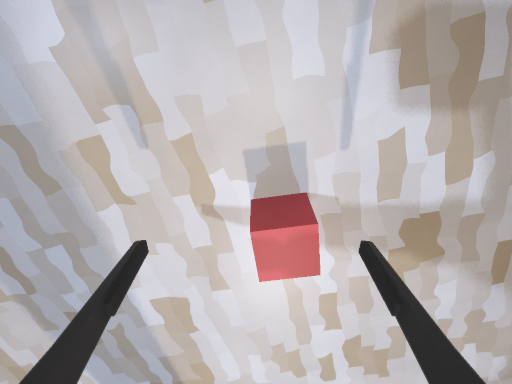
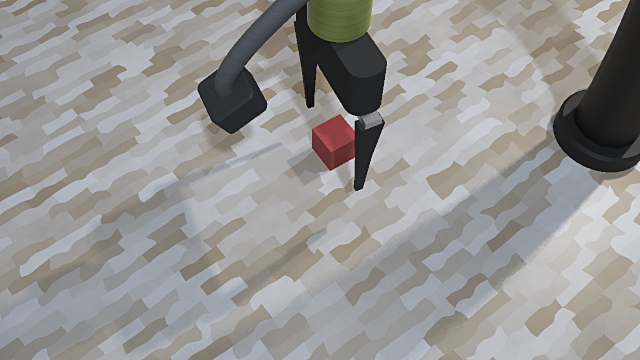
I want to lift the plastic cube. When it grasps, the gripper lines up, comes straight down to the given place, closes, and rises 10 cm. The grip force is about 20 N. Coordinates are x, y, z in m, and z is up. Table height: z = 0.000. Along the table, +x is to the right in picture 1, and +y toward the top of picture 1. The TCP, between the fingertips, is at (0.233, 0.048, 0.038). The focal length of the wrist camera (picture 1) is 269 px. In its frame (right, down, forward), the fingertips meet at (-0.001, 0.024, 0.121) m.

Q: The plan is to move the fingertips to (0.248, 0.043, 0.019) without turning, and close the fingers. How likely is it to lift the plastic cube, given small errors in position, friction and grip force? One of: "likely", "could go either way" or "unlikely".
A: likely
